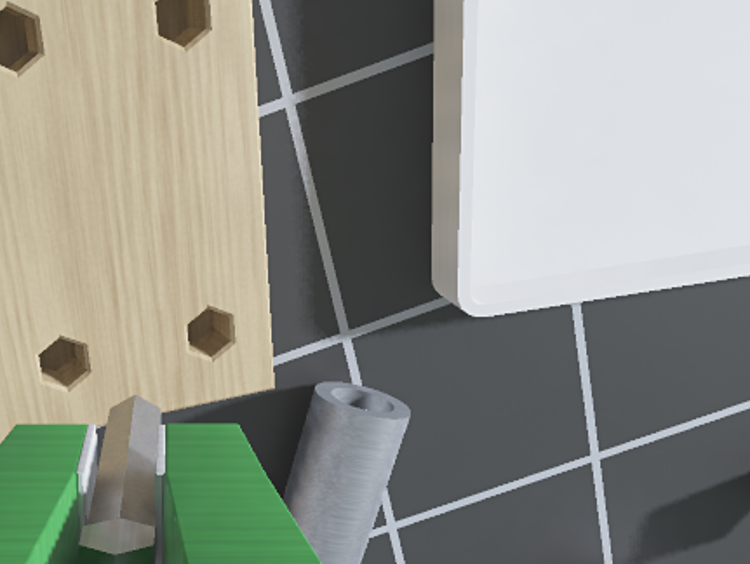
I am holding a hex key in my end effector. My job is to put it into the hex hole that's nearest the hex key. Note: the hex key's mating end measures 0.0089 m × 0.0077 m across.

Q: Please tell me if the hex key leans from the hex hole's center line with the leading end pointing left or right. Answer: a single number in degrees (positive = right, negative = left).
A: 17.5

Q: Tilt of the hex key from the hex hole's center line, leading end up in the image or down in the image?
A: Down

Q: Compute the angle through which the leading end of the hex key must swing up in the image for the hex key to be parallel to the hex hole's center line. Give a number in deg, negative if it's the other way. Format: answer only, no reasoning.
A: 1.7

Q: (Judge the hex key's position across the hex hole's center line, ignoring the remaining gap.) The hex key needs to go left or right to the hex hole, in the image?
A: Left

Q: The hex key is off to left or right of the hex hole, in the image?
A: Right
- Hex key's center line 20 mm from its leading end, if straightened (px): (174, 472)
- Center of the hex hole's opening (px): (63, 364)
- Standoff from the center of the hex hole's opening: 30 mm
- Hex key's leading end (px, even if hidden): (135, 421)

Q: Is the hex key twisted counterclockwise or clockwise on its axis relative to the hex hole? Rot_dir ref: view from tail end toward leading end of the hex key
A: Clockwise

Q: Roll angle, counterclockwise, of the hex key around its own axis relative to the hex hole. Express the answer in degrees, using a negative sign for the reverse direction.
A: -6.6
